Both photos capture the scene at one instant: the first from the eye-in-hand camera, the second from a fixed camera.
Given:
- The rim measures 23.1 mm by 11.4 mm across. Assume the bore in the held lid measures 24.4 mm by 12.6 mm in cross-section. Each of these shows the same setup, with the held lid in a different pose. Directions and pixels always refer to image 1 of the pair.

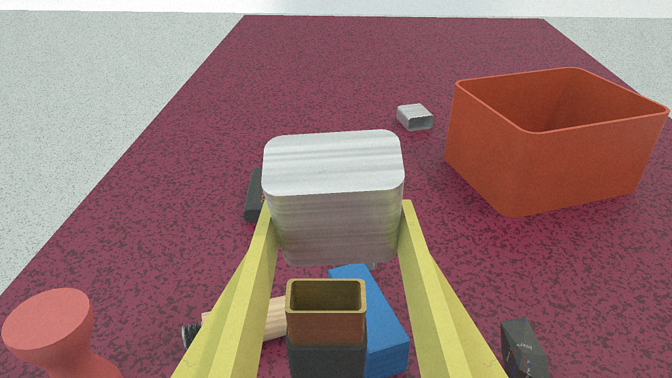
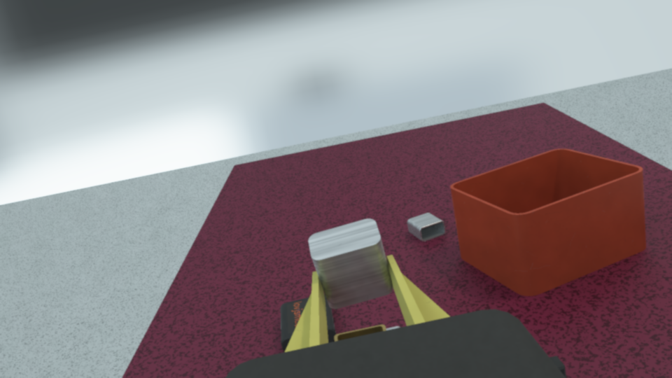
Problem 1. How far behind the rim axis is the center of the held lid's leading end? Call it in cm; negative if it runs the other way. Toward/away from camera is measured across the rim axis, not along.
-0.10

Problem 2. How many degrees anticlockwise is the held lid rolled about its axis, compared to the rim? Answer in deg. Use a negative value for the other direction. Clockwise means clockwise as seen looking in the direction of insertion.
+1

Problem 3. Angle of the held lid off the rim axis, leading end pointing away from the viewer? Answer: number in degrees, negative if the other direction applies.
+8
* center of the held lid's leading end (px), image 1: (339, 236)
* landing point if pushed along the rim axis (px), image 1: (338, 298)
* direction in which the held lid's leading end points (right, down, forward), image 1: [0.06, 0.60, 0.80]
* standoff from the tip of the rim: 2.76 cm

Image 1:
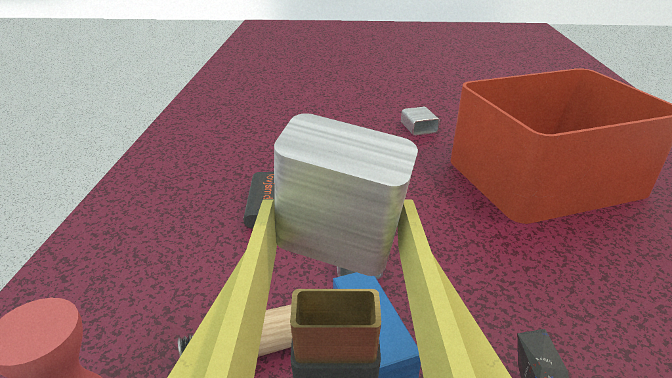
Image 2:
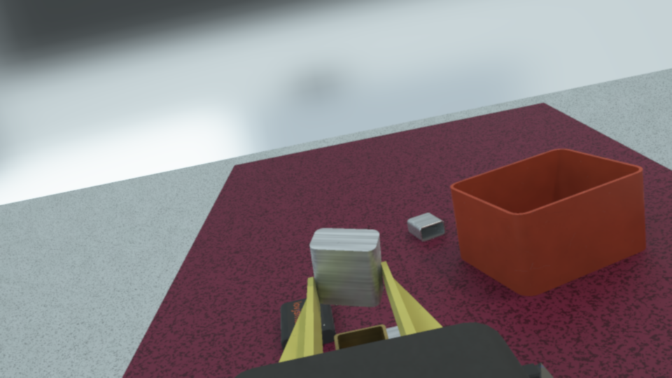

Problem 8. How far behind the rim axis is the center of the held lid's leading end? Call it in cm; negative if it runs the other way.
+0.73

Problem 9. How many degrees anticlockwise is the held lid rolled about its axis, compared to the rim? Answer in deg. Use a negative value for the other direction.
-18

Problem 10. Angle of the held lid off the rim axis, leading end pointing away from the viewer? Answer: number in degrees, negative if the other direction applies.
0
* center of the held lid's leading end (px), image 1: (334, 238)
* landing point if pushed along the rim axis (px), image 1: (334, 283)
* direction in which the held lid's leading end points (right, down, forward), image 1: [-0.09, 0.72, 0.69]
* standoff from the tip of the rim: 1.89 cm

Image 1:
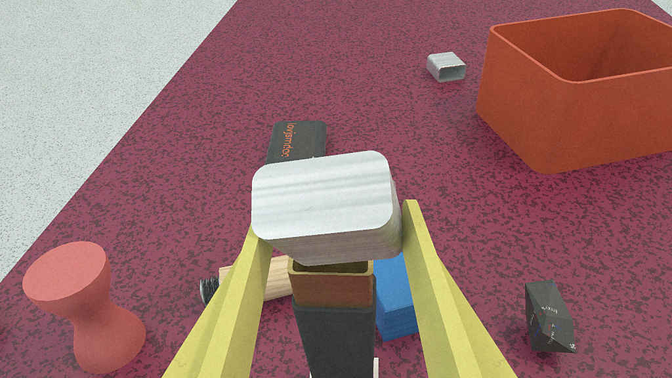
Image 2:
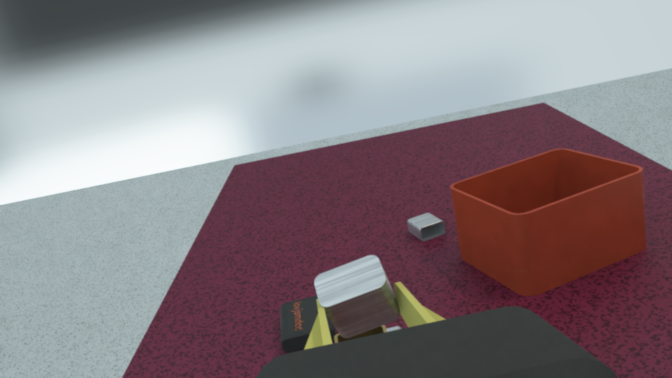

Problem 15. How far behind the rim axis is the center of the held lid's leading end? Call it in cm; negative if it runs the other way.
-0.17

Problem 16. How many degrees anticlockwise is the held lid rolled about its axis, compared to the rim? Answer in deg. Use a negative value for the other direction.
+3

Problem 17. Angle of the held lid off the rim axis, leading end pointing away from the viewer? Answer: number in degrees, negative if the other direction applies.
+19
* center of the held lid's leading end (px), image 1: (347, 231)
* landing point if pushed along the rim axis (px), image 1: (348, 260)
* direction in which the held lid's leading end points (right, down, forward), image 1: [0.21, 0.33, 0.92]
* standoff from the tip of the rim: 1.38 cm

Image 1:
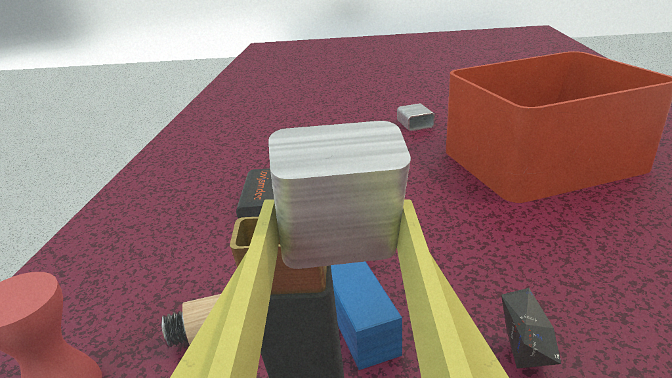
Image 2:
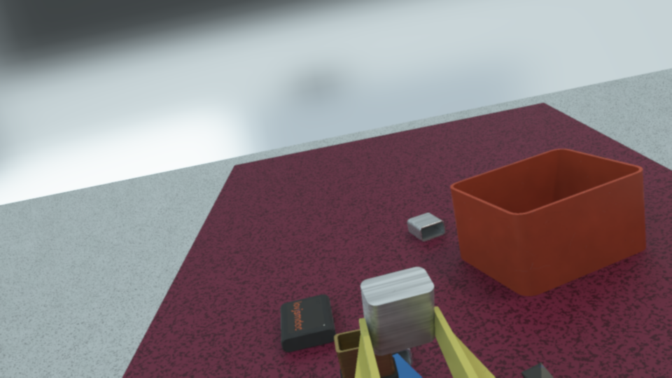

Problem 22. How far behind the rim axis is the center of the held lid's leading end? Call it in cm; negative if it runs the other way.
-1.04

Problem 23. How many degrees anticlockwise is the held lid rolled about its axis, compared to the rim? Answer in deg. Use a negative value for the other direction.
+8

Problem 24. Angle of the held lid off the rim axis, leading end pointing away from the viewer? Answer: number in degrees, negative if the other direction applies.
+5
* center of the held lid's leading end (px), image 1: (337, 238)
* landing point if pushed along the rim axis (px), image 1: (338, 249)
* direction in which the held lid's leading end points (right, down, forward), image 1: [0.00, 0.71, 0.71]
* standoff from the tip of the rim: 0.39 cm
